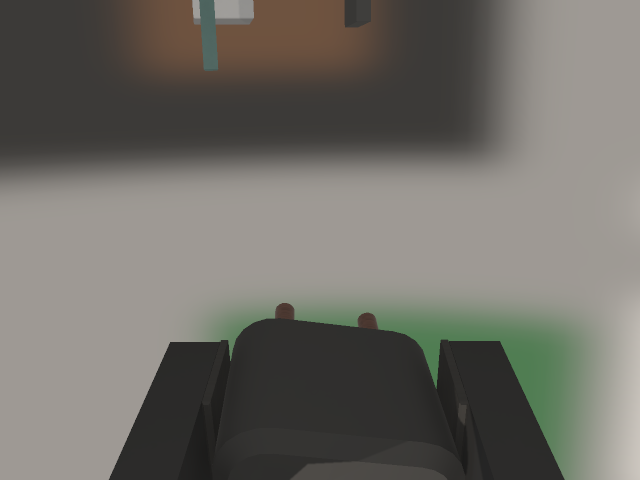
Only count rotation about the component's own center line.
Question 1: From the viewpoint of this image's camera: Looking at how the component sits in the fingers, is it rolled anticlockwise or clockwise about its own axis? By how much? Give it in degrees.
clockwise, 9.8°
